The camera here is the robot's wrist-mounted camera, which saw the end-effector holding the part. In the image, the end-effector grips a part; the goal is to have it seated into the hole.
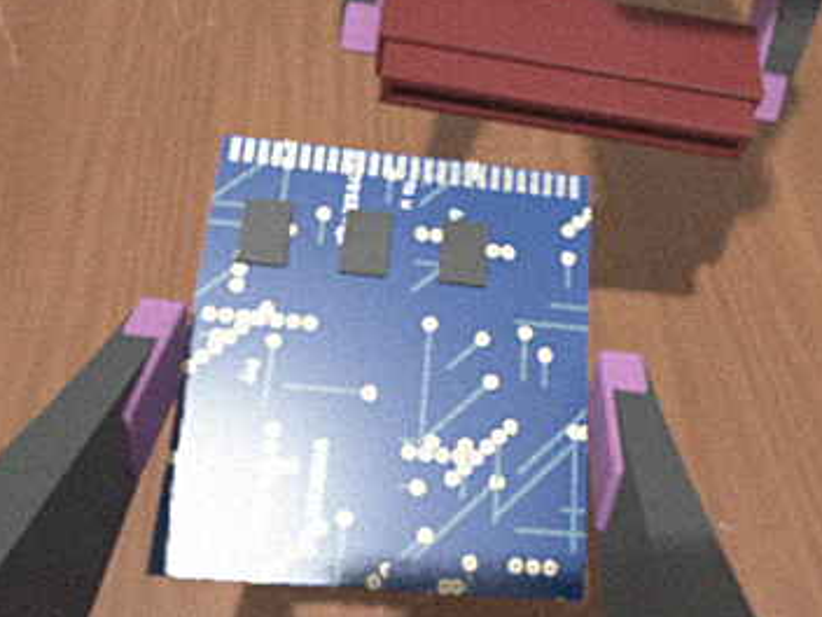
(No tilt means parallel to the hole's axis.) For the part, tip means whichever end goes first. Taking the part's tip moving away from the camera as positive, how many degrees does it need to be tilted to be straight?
11°
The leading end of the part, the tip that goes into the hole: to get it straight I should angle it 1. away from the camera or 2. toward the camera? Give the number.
1
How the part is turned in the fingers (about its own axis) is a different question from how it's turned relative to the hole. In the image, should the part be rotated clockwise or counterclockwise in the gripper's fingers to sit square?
counterclockwise
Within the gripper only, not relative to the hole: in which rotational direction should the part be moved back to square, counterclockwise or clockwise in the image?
Counterclockwise
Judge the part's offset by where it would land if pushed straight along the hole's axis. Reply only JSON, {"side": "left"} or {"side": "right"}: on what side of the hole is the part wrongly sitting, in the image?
{"side": "left"}
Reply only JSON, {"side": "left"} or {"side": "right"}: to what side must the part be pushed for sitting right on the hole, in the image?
{"side": "right"}
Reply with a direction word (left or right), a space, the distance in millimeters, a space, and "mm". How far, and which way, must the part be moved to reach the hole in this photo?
right 23 mm
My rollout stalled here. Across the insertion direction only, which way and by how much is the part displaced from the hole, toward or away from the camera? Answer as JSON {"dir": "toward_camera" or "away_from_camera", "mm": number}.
{"dir": "toward_camera", "mm": 2}
